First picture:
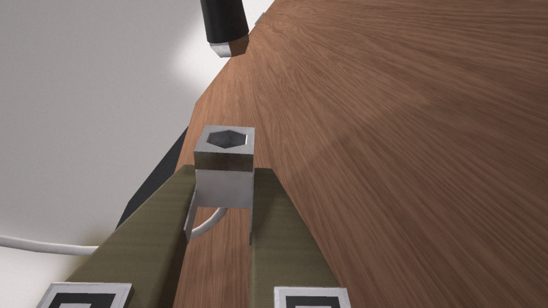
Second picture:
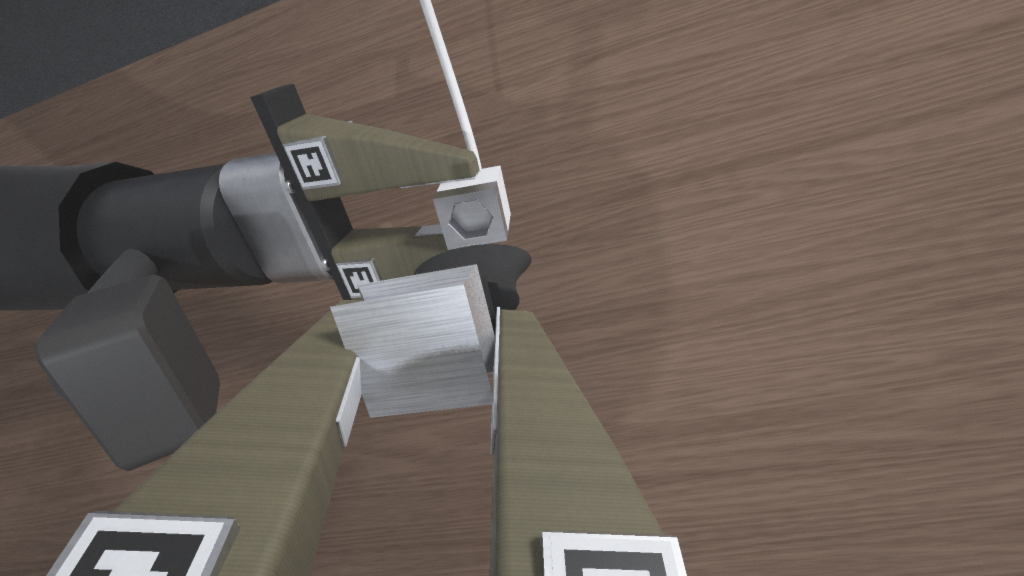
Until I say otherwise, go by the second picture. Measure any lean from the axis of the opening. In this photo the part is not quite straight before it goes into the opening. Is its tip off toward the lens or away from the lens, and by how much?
Away from the lens, 10°

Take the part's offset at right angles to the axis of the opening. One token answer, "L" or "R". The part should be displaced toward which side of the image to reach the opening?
L

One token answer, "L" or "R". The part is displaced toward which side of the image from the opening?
R

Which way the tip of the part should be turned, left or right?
It should be turned to the left.

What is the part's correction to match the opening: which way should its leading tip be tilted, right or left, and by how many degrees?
Left, 7 degrees

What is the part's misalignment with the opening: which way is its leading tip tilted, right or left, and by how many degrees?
Right, 7 degrees
